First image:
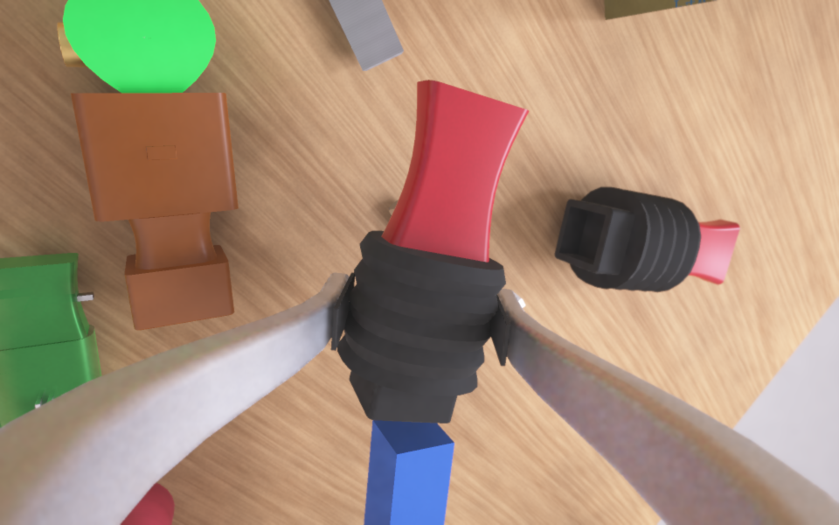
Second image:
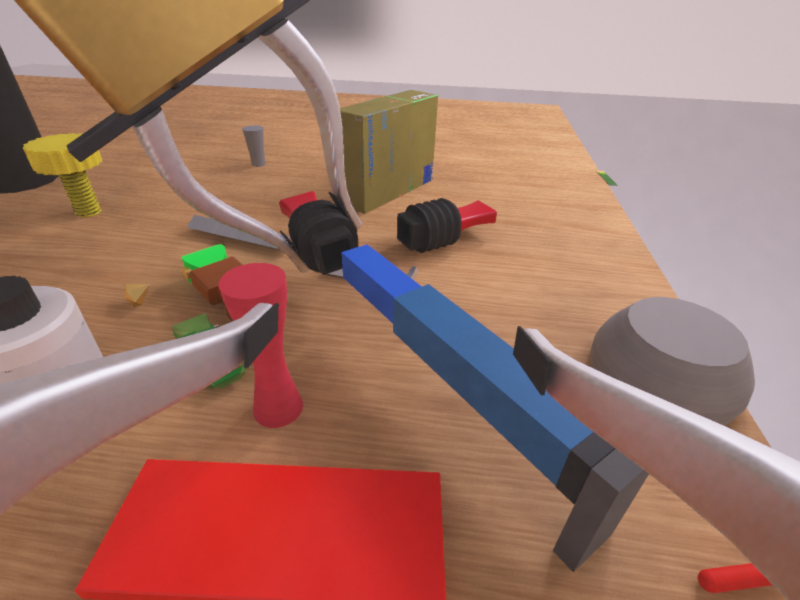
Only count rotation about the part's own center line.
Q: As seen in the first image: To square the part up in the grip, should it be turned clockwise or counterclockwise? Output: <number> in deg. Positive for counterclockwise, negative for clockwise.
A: -20.1

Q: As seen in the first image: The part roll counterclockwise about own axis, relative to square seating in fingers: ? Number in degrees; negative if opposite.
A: +20.1
